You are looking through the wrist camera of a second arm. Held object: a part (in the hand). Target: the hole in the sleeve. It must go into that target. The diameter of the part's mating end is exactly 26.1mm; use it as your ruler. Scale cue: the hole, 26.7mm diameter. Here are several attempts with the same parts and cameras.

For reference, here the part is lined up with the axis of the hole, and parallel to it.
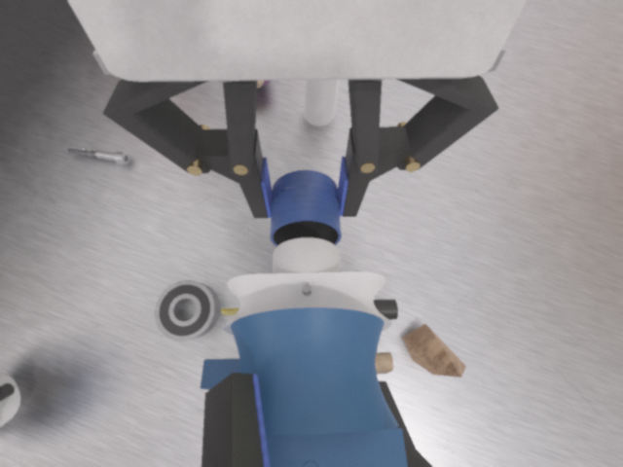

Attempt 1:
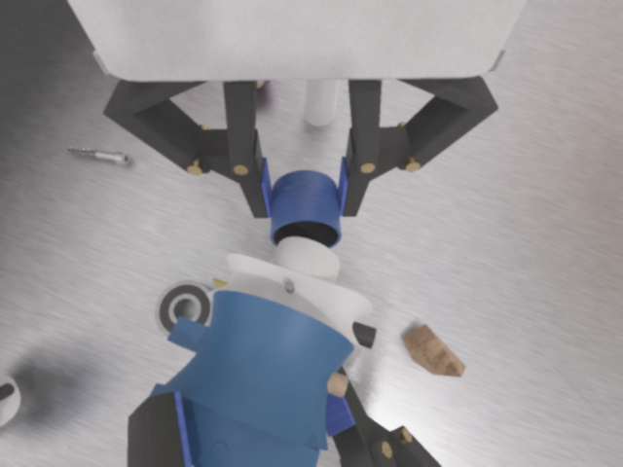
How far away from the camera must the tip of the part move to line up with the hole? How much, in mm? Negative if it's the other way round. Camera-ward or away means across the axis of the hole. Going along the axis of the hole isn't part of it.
-1.4
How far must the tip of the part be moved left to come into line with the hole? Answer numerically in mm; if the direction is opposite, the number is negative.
1.4
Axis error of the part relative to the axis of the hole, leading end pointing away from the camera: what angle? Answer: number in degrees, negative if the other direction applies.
1
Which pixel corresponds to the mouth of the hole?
(305, 238)
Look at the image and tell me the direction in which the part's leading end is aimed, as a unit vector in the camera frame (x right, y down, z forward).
[0.33, -0.81, 0.48]

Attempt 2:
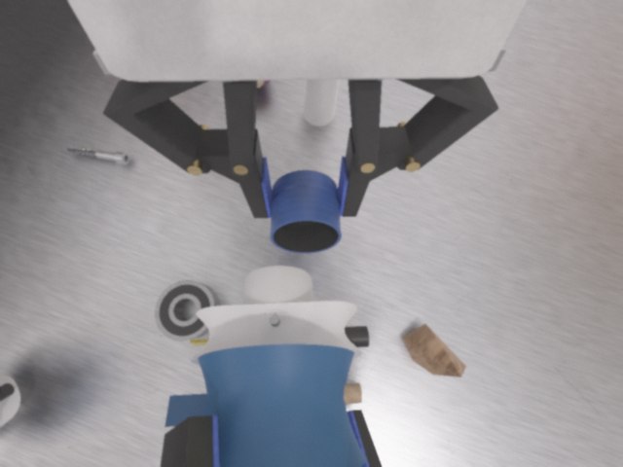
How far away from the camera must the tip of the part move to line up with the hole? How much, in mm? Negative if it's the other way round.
-4.6
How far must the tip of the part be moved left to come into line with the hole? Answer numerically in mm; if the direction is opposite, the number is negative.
-10.8
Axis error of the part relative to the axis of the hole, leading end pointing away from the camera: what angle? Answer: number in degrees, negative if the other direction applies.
1
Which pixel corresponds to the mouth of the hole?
(305, 238)
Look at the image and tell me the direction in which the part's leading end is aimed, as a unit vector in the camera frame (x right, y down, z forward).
[-0.05, -0.86, 0.50]

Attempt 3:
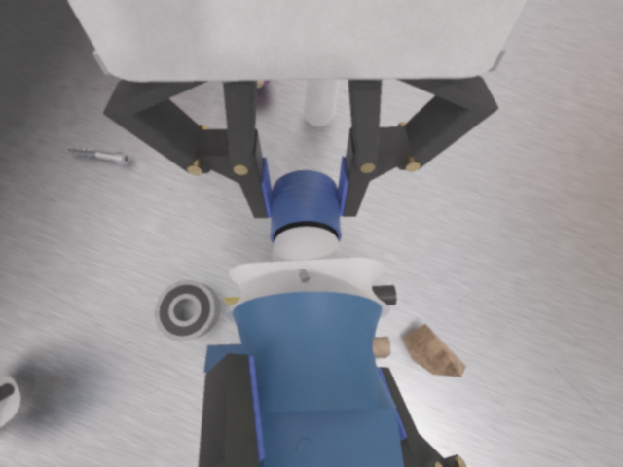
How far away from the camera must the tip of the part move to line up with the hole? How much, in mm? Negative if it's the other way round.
-0.1
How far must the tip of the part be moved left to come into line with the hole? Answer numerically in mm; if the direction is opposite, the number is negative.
0.1
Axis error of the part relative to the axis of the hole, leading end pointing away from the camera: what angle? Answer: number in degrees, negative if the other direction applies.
0
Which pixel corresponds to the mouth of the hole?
(305, 238)
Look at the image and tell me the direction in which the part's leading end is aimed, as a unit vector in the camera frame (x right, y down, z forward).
[-0.03, -0.87, 0.49]

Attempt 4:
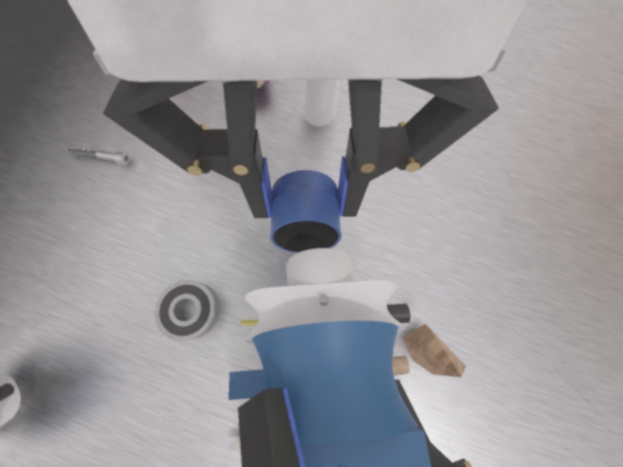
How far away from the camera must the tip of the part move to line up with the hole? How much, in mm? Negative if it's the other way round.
-5.0
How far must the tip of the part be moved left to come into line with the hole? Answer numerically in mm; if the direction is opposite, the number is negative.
4.8
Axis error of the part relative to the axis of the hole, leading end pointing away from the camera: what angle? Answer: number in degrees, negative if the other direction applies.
-2
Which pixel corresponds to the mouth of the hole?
(305, 238)
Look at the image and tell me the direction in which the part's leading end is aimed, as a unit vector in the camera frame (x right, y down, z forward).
[-0.07, -0.89, 0.45]

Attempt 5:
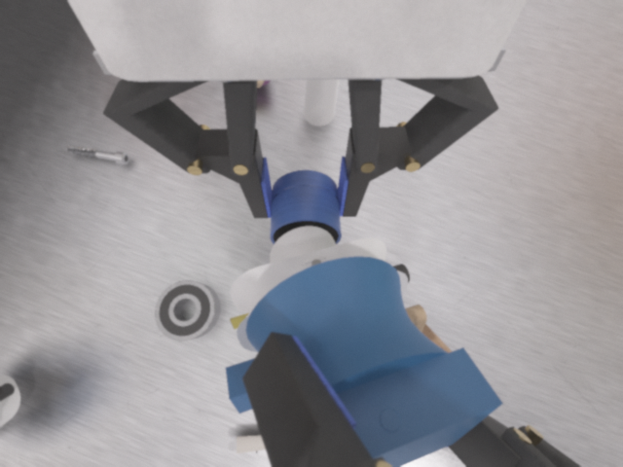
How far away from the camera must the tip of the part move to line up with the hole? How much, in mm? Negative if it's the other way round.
1.6
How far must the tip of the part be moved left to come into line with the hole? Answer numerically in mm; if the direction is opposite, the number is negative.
-1.8
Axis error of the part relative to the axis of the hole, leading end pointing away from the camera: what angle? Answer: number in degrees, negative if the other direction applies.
17
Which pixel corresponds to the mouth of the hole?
(305, 238)
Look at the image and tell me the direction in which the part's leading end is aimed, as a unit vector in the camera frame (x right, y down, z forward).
[-0.31, -0.66, 0.69]

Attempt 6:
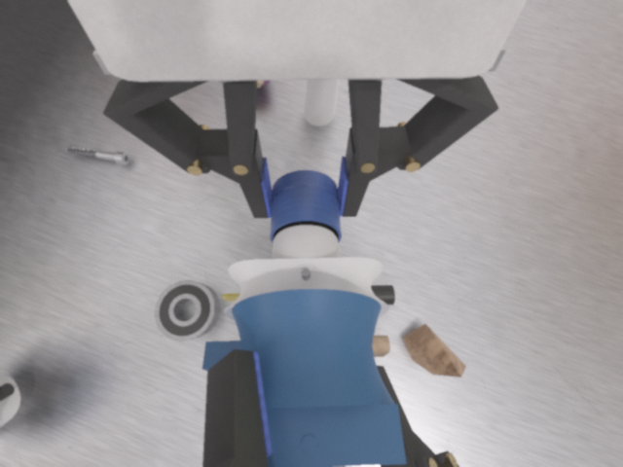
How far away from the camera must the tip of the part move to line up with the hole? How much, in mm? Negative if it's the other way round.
0.0
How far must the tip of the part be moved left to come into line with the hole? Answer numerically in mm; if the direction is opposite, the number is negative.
-0.2
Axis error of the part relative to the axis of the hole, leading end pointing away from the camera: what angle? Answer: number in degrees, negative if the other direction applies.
0
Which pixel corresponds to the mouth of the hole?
(305, 238)
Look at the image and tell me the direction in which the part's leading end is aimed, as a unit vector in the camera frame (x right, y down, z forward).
[-0.03, -0.87, 0.49]

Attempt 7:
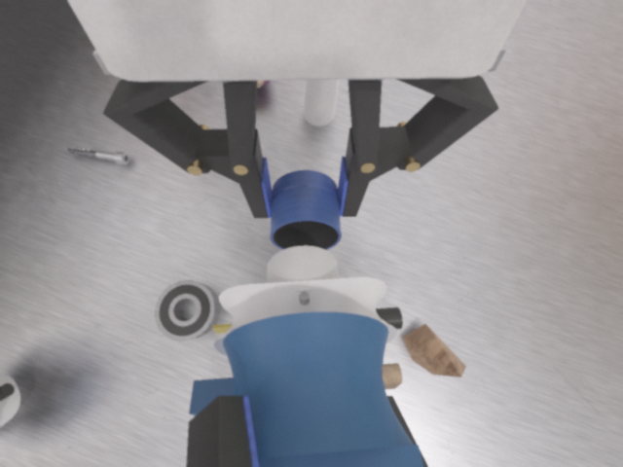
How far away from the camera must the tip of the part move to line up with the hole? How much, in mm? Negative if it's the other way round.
2.6
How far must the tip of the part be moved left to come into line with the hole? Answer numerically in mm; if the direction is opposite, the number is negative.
-1.7
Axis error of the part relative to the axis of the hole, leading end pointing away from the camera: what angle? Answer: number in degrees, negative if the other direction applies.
6
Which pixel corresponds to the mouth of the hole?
(305, 238)
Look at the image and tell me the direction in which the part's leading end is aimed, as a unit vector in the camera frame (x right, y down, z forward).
[-0.07, -0.81, 0.58]
